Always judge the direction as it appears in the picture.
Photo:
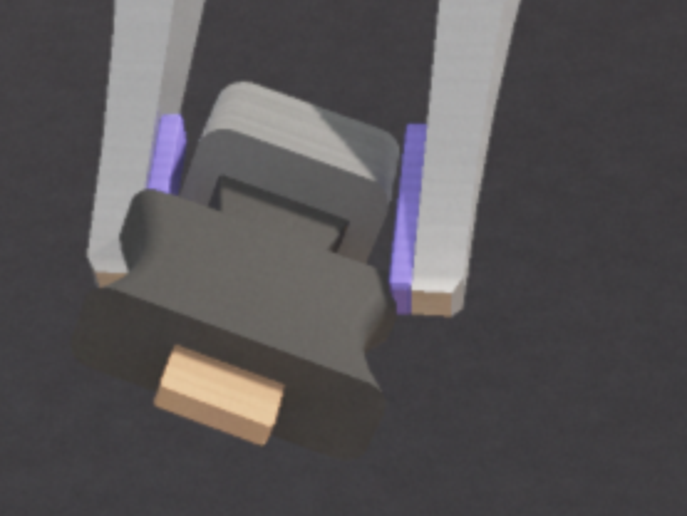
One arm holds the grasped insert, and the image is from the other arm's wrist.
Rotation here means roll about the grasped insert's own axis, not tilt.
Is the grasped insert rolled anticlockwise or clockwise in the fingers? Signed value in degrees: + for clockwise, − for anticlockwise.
19

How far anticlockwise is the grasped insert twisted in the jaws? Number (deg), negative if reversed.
-19

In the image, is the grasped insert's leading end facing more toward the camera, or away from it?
Toward
